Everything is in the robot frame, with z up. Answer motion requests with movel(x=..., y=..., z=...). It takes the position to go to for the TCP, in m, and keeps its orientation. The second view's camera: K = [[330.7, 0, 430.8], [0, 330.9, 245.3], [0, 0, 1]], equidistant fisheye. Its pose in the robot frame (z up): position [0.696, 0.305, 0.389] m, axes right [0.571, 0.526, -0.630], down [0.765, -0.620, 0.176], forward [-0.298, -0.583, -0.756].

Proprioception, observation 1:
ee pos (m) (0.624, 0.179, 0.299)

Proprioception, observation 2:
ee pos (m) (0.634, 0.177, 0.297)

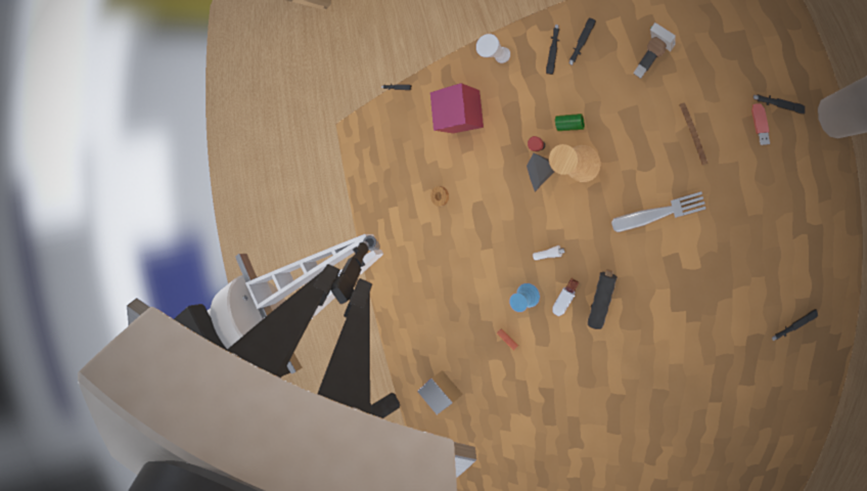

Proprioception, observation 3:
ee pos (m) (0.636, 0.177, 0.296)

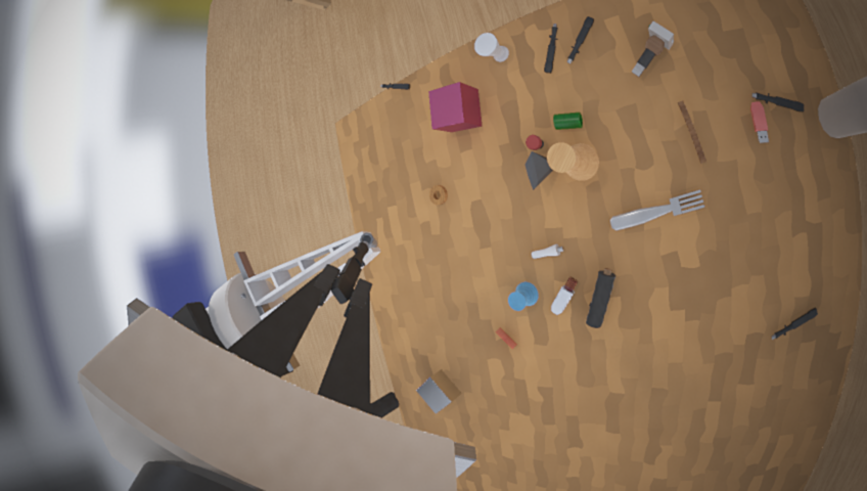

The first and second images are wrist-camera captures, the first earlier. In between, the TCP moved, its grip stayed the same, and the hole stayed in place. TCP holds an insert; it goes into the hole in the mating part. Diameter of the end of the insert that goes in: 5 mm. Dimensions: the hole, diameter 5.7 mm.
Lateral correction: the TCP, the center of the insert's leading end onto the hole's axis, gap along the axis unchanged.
movel(x=0.633, y=0.180, z=0.295)
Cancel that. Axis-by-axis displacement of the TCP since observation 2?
(0.002, 0.000, -0.001)
